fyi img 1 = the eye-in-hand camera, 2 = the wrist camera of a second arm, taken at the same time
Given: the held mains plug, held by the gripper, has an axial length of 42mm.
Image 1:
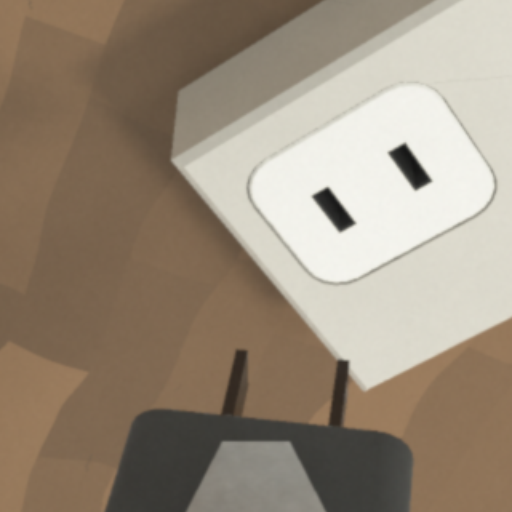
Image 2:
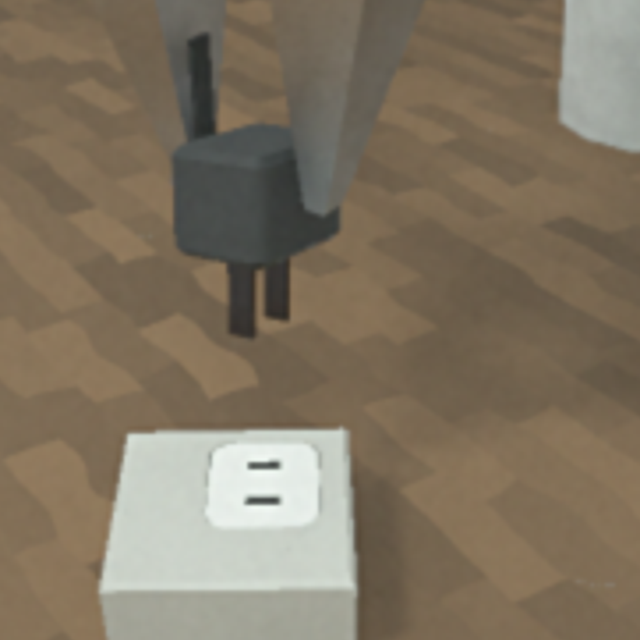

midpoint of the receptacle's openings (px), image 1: [371, 188]
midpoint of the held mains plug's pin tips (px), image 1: [292, 370]
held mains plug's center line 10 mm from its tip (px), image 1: [282, 428]
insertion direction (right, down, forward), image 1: [0.00, -0.56, 0.83]
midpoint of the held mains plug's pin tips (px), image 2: [260, 328]
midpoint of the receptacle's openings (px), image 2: [263, 482]
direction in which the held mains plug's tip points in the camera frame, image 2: [0.01, 0.90, 0.44]
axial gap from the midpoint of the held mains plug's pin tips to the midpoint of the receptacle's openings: 31 mm
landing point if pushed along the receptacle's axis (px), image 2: [265, 444]
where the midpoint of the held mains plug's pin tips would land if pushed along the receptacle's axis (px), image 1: [287, 235]
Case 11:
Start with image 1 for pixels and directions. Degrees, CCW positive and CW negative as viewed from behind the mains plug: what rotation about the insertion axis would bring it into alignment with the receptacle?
34°
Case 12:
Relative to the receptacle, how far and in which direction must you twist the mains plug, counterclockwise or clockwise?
Twist it 34° counterclockwise.
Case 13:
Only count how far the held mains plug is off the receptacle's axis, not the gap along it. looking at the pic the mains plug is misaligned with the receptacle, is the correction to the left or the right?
to the right
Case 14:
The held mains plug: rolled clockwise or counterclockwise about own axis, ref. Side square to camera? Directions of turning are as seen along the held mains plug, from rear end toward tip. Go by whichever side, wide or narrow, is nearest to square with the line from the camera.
counterclockwise
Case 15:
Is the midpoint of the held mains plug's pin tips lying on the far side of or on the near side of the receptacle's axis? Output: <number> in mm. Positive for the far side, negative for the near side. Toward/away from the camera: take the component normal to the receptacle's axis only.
7
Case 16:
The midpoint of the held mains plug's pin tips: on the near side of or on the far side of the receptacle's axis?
far side
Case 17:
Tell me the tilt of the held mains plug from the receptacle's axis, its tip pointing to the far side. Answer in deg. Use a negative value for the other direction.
-3
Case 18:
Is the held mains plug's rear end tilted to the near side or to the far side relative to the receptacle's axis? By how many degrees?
3° to the far side
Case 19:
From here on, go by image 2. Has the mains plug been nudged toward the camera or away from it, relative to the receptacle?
Away from it
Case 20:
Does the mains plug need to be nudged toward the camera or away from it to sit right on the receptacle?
Toward it
